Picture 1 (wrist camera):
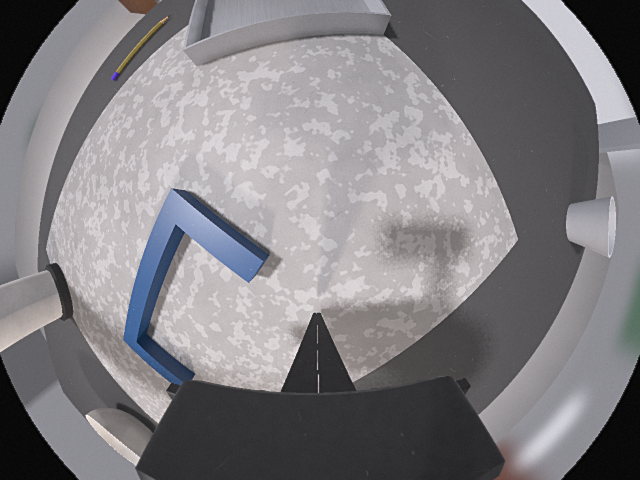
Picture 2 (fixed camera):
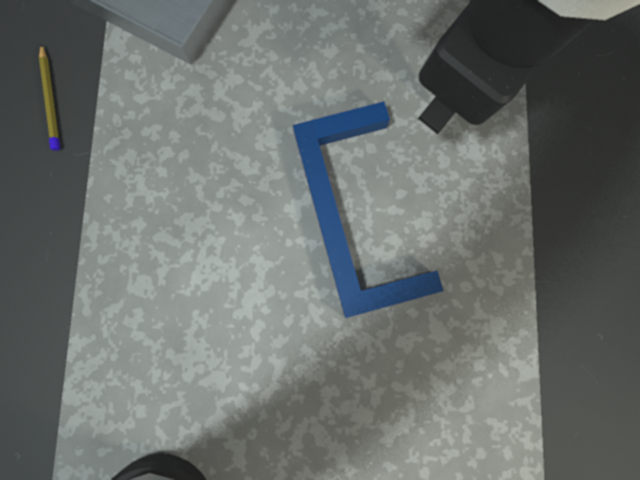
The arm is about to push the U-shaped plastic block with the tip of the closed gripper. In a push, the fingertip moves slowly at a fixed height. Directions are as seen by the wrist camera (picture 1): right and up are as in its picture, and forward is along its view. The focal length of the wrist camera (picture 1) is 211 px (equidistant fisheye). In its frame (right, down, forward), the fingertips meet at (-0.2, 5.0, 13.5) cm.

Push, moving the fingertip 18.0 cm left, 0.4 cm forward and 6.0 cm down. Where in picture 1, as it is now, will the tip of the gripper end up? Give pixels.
(140, 348)

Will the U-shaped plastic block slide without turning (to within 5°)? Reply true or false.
false
